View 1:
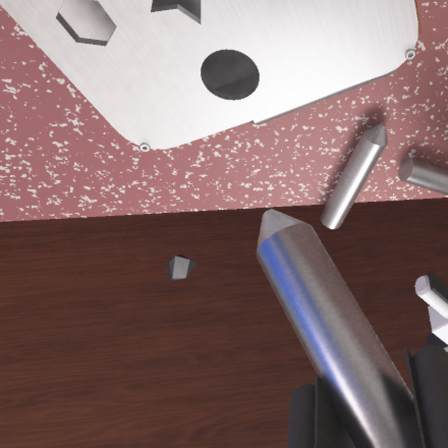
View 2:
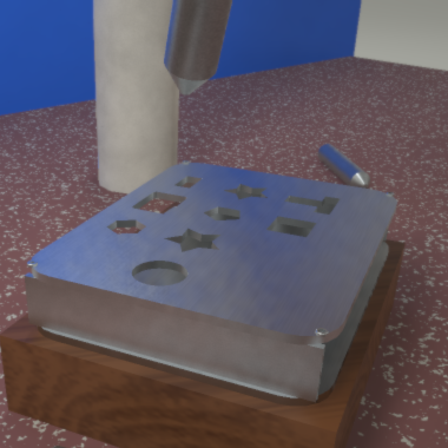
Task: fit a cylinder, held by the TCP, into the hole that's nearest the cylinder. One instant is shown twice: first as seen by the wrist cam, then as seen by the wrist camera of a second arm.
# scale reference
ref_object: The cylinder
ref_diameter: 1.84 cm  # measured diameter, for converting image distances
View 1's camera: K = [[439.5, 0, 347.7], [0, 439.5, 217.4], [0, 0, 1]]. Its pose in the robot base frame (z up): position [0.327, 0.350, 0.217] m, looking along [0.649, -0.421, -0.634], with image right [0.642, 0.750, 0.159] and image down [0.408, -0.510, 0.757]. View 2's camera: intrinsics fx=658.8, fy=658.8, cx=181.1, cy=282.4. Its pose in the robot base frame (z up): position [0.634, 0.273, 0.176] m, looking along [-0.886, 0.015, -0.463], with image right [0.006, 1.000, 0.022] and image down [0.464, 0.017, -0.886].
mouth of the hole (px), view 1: (230, 76)
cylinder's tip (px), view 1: (268, 213)
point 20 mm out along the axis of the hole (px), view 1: (230, 105)
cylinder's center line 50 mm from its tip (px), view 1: (351, 362)
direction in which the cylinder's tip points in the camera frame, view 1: [-0.50, -0.78, 0.37]
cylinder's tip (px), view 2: (185, 91)
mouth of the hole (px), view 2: (159, 272)
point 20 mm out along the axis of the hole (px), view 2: (160, 228)
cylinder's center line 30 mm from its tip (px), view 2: (200, 12)
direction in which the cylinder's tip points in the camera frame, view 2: [-0.16, 0.62, 0.77]
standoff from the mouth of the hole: 75.9 mm
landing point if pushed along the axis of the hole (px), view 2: (180, 282)
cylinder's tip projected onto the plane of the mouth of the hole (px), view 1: (260, 74)
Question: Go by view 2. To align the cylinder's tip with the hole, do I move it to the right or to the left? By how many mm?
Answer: left, 8.7 mm
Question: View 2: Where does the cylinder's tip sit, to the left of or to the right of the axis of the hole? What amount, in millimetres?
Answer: right, 8.7 mm
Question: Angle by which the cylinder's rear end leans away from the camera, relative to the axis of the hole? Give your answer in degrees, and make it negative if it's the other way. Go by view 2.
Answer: -24
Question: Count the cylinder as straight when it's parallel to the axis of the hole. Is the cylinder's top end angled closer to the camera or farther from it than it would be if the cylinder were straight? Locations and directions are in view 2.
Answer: It's angled closer to the camera.
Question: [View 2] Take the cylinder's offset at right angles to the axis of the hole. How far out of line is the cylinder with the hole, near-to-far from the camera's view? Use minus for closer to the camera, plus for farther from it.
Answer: -8.3 mm
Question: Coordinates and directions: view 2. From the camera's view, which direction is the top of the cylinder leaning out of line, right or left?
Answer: Right
